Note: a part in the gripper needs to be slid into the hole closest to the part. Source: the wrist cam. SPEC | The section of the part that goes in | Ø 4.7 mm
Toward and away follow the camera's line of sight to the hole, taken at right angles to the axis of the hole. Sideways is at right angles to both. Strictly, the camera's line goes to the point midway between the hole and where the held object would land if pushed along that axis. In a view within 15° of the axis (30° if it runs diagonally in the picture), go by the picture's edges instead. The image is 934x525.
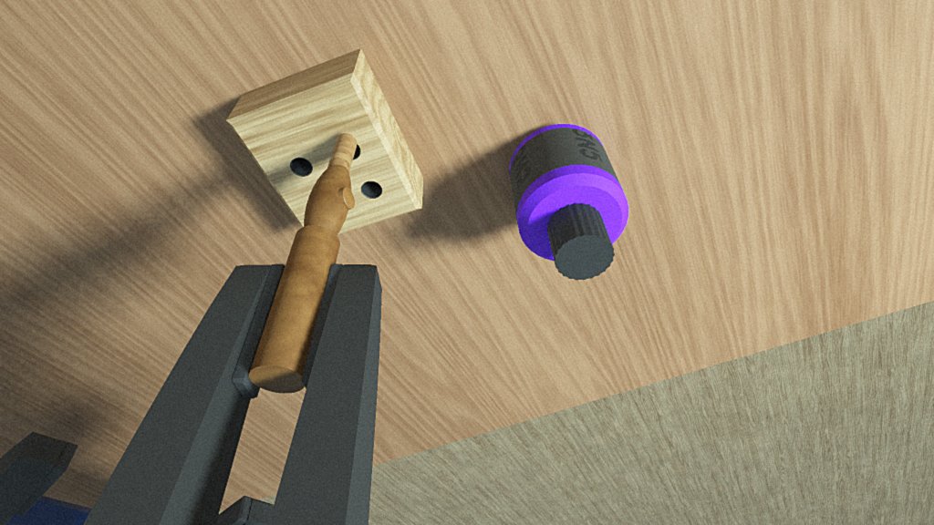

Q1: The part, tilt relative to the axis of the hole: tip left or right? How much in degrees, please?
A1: Right, 1°

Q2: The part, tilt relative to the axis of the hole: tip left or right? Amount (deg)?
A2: Right, 1°

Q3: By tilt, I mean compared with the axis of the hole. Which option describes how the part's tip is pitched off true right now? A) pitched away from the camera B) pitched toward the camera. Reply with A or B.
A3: B

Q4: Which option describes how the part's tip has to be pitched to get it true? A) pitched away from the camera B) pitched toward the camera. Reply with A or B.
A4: A

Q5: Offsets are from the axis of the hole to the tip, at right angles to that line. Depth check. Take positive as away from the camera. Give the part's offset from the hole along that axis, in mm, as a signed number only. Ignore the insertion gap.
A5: -3

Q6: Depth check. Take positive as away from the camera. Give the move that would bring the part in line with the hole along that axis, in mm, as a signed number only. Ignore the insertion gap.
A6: +3

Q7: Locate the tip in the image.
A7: (346, 141)

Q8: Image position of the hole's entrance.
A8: (349, 150)

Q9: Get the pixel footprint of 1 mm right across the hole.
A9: 4.4

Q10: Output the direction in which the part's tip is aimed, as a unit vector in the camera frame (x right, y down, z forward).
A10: [0.03, -0.74, 0.67]

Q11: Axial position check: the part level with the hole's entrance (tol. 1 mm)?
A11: Yes

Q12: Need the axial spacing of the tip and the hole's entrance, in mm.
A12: 1 mm

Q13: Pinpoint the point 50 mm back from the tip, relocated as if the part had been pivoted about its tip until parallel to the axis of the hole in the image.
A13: (306, 292)

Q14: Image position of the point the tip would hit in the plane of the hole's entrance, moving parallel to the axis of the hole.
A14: (347, 139)
